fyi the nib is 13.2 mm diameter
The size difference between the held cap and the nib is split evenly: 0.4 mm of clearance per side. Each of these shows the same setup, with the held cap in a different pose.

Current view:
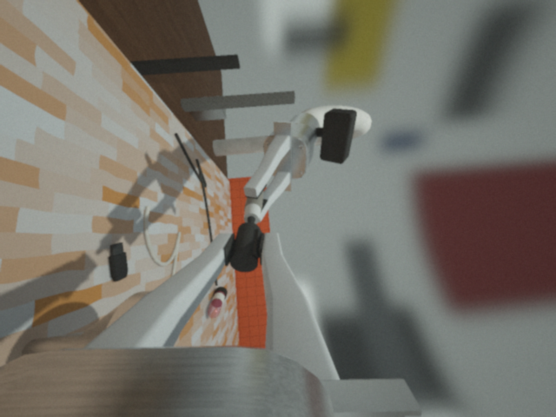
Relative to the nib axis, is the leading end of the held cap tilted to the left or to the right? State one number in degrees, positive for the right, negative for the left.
0.0

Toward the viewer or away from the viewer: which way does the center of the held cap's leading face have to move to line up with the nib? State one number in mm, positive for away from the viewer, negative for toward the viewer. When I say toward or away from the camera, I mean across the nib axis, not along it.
0.0

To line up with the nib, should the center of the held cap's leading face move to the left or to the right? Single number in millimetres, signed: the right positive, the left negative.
0.0
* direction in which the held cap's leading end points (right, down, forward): [-0.01, -0.56, 0.83]

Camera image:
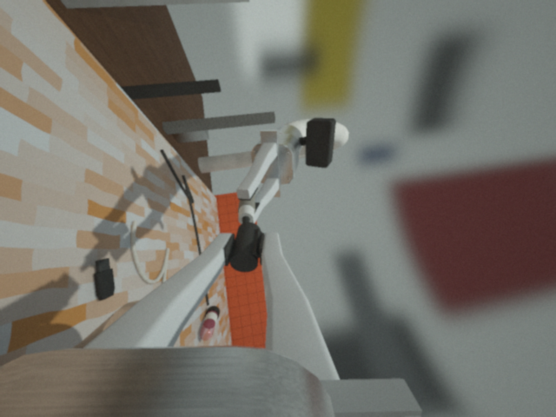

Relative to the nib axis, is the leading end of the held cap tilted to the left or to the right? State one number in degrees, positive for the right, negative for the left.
4.7

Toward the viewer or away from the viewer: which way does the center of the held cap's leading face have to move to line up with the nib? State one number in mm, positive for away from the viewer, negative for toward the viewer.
0.7

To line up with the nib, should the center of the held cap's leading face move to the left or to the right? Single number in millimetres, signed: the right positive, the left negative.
-3.1
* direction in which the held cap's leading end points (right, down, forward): [-0.01, -0.56, 0.83]
